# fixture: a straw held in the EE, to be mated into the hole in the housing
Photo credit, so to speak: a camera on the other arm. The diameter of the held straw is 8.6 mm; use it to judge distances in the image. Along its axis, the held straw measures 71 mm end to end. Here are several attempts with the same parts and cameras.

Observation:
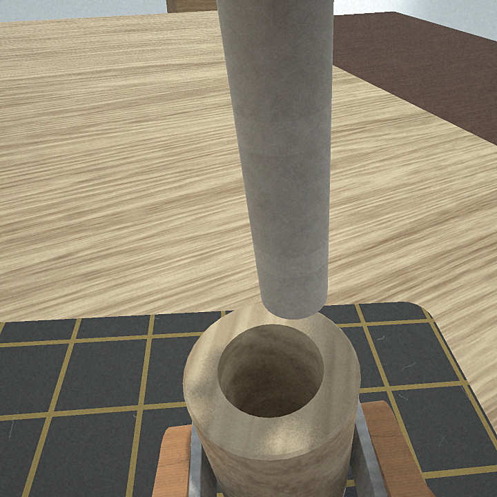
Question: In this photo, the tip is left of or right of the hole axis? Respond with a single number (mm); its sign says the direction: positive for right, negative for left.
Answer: 4.0
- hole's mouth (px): (270, 366)
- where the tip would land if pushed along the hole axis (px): (296, 340)

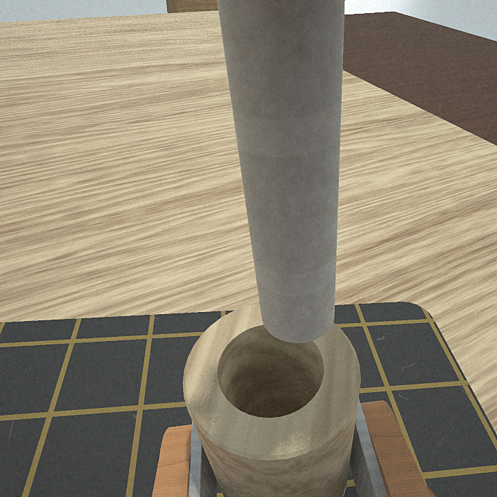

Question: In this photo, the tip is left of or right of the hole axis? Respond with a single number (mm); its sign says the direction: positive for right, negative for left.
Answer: 4.1
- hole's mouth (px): (270, 366)
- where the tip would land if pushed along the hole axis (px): (299, 367)
